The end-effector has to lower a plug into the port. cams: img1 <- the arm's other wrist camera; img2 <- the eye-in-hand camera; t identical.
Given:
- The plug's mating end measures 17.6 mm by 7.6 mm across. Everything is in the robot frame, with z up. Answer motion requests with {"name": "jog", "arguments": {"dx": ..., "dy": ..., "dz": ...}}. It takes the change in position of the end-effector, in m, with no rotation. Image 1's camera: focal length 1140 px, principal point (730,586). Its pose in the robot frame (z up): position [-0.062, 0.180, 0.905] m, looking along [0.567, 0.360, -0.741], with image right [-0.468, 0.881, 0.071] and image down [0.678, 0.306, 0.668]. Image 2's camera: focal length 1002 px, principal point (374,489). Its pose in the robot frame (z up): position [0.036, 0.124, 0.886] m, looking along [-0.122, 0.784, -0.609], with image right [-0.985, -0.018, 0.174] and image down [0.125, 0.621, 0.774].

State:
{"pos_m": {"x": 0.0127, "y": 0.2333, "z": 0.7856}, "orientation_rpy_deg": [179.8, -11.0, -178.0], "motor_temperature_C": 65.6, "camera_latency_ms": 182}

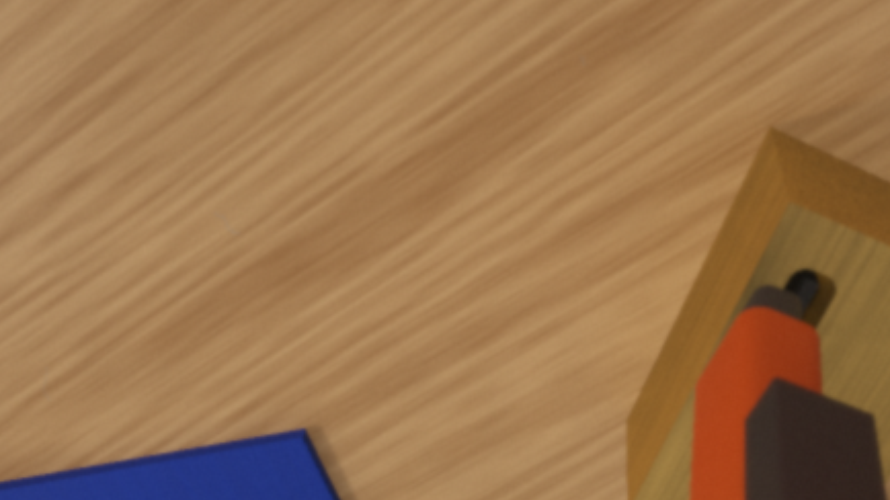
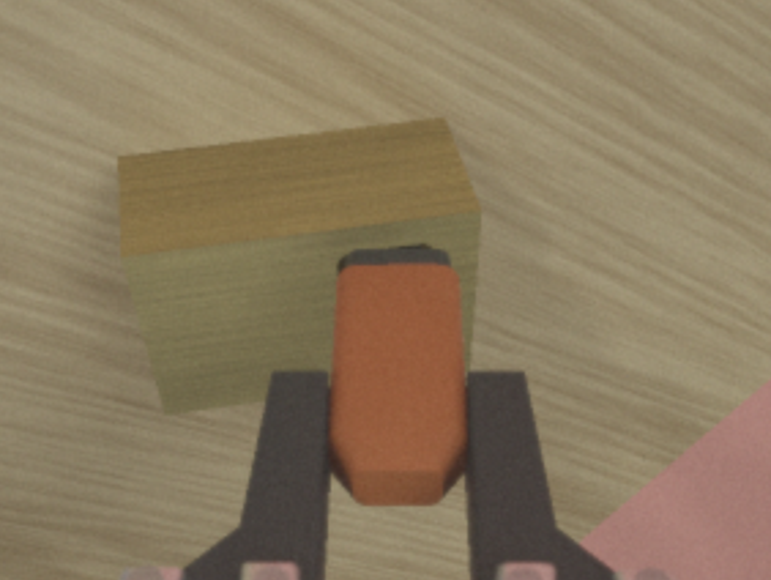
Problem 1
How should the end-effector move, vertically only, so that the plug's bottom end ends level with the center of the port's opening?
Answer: {"name": "jog", "arguments": {"dx": 0.0000, "dy": 0.0000, "dz": -0.0093}}

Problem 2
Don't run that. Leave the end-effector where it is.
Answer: {"name": "jog", "arguments": {"dx": 0.0000, "dy": 0.0000, "dz": 0.0000}}

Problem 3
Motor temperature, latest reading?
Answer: 65.6 C
